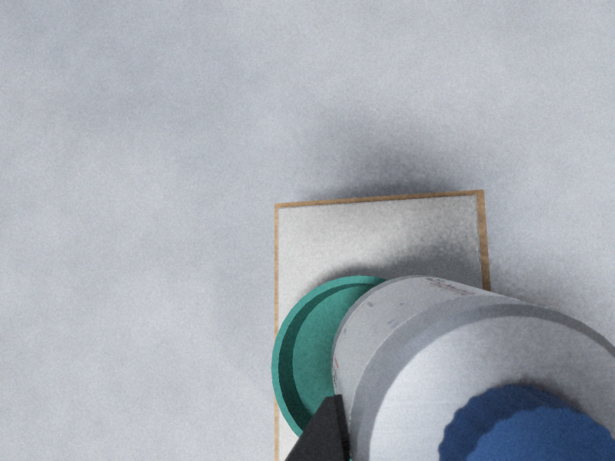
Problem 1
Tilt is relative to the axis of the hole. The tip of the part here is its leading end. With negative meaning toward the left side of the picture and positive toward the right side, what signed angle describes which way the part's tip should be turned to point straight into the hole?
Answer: +16°
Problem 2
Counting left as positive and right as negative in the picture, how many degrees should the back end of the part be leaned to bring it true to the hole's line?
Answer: 16°
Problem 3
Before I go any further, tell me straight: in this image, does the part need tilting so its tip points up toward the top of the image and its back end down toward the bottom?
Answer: No
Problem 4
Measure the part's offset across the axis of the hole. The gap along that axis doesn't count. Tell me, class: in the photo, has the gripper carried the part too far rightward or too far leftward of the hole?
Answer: It has carried it too far rightward.
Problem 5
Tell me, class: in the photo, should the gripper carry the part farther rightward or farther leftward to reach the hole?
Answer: It should carry it farther leftward.
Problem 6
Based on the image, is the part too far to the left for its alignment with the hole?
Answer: No
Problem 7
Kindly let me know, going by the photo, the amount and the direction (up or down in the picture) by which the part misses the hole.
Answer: Up, 4.7 mm
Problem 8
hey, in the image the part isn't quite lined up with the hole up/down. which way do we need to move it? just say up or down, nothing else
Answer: down
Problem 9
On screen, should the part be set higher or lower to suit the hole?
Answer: lower
